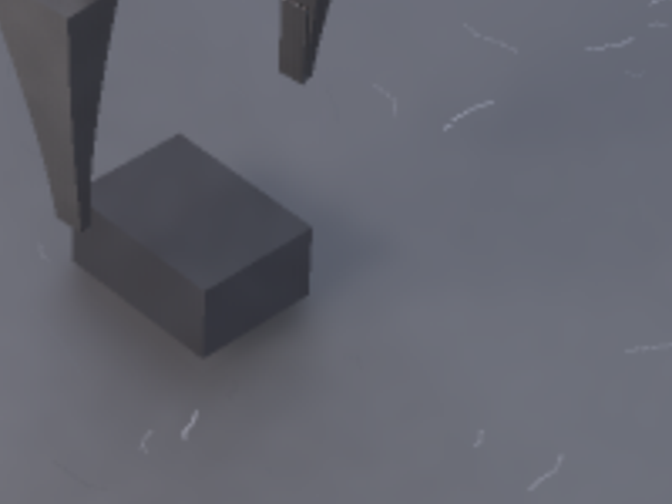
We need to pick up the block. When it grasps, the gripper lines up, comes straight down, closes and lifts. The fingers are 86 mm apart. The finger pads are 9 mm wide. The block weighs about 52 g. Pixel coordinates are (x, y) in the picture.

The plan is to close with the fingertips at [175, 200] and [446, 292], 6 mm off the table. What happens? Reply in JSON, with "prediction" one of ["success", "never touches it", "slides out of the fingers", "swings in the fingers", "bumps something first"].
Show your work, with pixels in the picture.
Way in: a finger hits the block at [166, 158].
Answer: {"prediction": "bumps something first"}
